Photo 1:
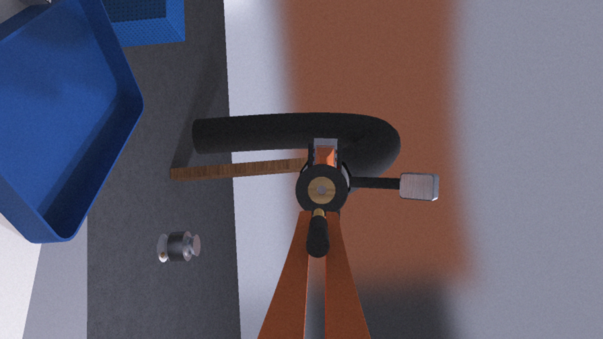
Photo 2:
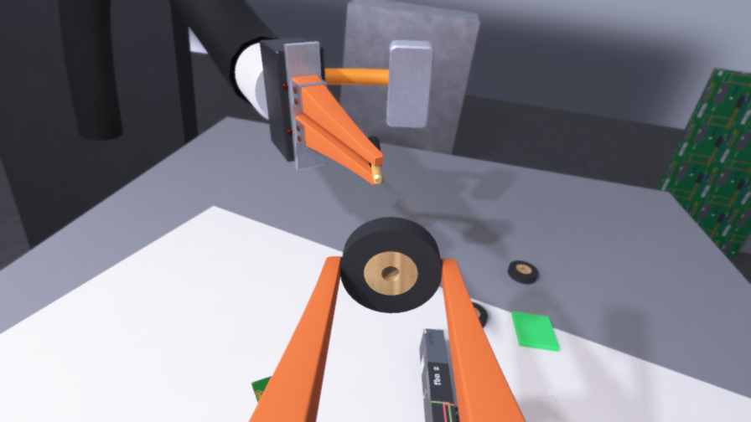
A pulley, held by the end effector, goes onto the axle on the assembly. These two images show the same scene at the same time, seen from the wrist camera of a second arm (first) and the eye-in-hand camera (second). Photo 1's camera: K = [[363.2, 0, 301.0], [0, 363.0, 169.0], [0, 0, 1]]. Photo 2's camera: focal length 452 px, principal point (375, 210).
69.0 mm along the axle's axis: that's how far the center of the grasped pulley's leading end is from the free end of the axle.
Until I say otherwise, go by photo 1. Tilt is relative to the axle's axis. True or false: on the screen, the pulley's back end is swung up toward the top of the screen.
False
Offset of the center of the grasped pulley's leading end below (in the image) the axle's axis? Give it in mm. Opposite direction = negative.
-0.5
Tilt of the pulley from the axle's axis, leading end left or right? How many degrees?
1.0 degrees left
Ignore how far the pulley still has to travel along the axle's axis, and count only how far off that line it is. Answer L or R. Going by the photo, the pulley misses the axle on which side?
R
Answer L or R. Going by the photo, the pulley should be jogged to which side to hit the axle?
L
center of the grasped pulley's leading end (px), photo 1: (321, 190)
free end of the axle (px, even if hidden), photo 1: (318, 212)
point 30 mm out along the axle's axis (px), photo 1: (319, 201)
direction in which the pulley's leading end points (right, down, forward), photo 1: [-0.07, 0.00, -1.00]
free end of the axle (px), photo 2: (378, 180)
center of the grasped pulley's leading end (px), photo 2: (391, 258)
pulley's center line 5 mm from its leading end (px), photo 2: (390, 265)
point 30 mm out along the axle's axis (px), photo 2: (382, 209)
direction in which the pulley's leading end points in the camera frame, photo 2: [0.04, -0.47, 0.88]
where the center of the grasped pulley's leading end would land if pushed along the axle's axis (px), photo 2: (379, 177)
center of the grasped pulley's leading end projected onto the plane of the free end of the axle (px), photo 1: (321, 211)
